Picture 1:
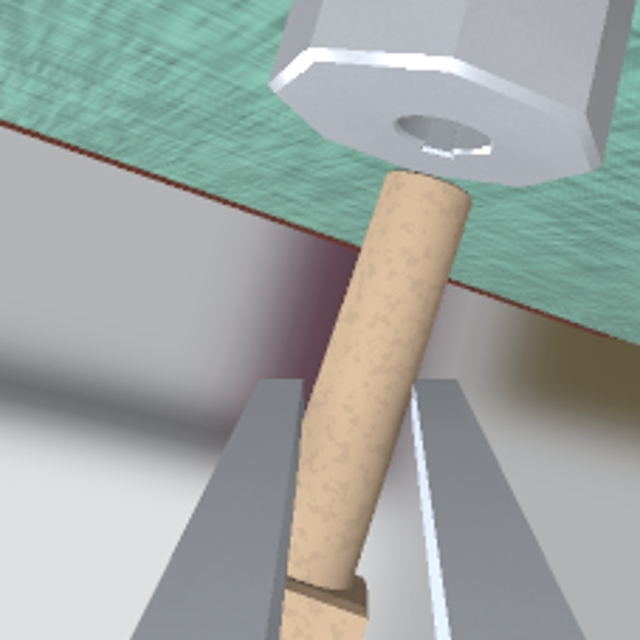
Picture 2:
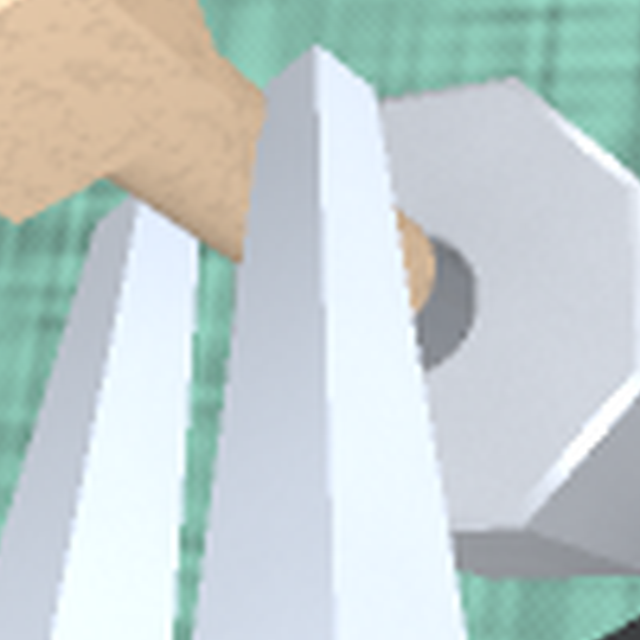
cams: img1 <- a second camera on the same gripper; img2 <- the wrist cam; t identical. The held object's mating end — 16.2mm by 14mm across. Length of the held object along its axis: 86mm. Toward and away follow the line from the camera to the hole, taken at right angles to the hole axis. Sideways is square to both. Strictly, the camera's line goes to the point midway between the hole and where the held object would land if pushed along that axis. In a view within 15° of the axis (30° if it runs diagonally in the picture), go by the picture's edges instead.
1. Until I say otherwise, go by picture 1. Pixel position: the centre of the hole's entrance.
(442, 136)
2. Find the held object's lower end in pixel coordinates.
(430, 186)
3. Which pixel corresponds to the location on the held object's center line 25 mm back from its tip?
(379, 339)
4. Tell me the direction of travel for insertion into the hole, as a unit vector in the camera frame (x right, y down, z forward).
[0.25, -0.95, 0.20]
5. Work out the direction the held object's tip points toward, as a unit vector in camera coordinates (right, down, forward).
[0.32, -0.93, 0.20]
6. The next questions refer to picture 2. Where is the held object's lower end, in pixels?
(373, 274)
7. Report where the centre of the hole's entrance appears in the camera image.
(409, 302)
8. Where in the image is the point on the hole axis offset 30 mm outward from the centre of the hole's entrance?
(279, 230)
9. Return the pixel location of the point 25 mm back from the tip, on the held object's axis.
(276, 201)
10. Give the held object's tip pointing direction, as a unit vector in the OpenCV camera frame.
[0.36, 0.34, 0.87]
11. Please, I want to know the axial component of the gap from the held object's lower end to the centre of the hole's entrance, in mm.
8
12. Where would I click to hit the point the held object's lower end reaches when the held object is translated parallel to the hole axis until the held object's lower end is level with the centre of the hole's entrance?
(405, 292)
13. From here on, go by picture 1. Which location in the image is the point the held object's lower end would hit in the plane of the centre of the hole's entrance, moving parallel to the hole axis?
(442, 138)
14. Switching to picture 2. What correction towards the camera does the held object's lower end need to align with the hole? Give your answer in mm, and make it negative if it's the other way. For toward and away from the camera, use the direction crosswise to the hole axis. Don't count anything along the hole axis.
1
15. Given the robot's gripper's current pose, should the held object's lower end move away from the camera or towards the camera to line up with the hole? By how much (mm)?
1 mm towards
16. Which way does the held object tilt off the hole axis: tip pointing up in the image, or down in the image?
Down
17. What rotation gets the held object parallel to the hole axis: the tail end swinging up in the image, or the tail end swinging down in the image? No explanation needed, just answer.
Down
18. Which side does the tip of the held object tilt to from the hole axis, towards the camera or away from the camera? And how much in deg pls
2° away
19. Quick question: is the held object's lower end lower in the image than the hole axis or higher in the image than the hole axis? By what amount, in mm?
1 mm higher
